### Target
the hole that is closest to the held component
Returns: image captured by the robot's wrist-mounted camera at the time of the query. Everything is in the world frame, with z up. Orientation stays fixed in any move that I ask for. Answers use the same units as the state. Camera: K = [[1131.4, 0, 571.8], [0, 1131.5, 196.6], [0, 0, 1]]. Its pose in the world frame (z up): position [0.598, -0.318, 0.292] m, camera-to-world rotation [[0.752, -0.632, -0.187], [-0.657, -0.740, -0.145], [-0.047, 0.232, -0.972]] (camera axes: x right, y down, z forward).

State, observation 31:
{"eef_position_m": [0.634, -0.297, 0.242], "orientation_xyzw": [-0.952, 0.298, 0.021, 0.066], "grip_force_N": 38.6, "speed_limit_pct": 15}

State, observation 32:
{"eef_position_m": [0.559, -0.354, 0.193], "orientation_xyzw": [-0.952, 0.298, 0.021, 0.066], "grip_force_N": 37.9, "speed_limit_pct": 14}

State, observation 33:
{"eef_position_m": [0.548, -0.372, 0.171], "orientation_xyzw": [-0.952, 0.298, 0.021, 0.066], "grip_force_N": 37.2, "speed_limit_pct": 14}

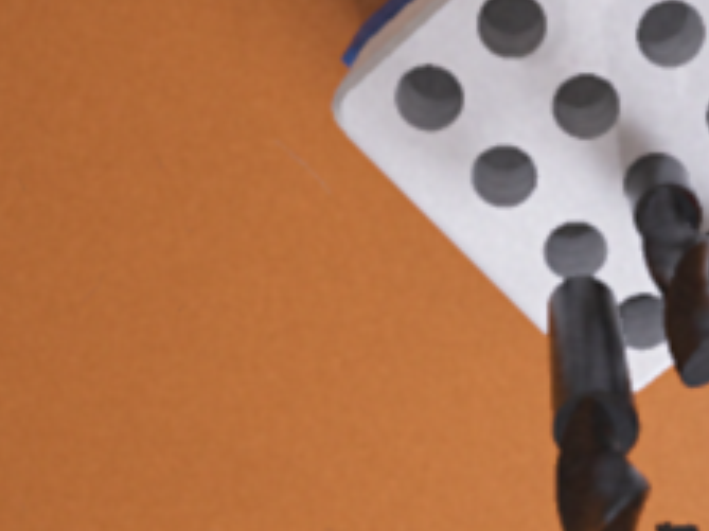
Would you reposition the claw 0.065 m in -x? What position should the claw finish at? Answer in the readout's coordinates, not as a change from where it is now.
[0.483, -0.372, 0.171]
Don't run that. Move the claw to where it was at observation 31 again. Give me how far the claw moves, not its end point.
[0.086, 0.075, 0.071]
